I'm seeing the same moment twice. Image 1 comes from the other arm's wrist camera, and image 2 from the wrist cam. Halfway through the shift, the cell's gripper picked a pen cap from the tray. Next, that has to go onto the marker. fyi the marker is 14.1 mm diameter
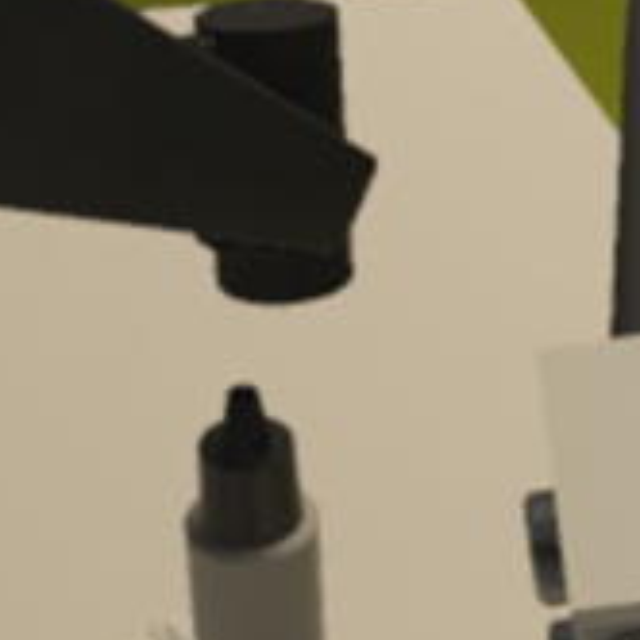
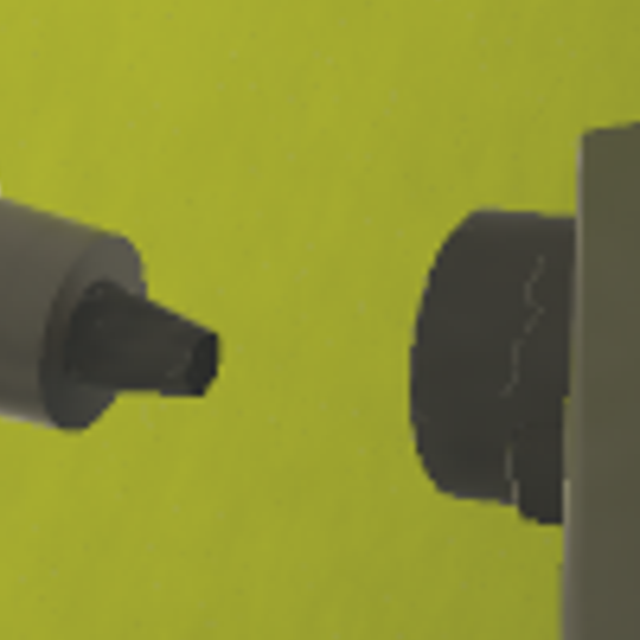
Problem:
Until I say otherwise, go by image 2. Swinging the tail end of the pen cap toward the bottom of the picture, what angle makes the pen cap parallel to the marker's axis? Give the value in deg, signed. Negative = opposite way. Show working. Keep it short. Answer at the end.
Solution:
Leading end at [468, 353]
10 mm back along its center line: [626, 371]
If it were straight, that would be at [623, 393]
The difference has a component of 22.2 px toward the top of the picture
At about 17.1 px/mm, that's 22.2 / 17.1 = 1.3 mm
Its tail end leans asin(1.3 / 10) = 7° that way, so its leading end points toward the bottom of the picture
Answer: 7
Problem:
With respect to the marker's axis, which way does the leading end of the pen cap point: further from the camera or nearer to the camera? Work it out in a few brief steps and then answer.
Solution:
If it were straight, the pen cap would be seen about 69° from end-on
It's seen about 67° from end-on
Its tail end leans 69 - 67 = 2° nearer to the camera, so its leading end points further from the camera
Answer: further
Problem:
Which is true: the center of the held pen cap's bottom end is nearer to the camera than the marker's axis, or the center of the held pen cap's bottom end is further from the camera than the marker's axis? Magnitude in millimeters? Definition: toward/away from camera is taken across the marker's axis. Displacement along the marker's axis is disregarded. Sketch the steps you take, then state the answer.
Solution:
Image 2: leading end at [468, 353], marker at [204, 364]
Image 1: leading end at [285, 278], marker at [242, 392]
Let g be the gap along the axis, d the offset away from image 2's camera, and s the offset downward in image 2
s ≈ -4.8 mm
In image 2 it looks 15.2 mm out along the axis: 0.9 g + 0.43 d + 0.01 s = 15.2
In image 1 it looks 6.4 mm across the axis (right is positive): 0.97 d - 0.25 s = 6.4
Solving: g = 14.4 mm, d = 5.4 mm
Answer: 5.4 mm further
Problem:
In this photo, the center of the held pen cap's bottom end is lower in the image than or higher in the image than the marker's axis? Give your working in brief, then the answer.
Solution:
Leading end at [468, 353], marker at [204, 364]
Gap along the axis ≈ 14.3 mm
Pushed straight on, it lands at [260, 298]
Its miss has a component of 78.5 px toward the top of the picture
Scale that way ≈ 16.22 px/mm
Offset = 78.5 / 16.22 = 4.8 mm
Answer: higher
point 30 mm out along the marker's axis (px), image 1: [227, 184]
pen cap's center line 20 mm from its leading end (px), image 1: [274, 128]
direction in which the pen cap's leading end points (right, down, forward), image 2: [-0.85, -0.12, 0.51]
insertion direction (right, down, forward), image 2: [-0.85, -0.25, 0.47]
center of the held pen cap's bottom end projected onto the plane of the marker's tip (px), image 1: [290, 373]
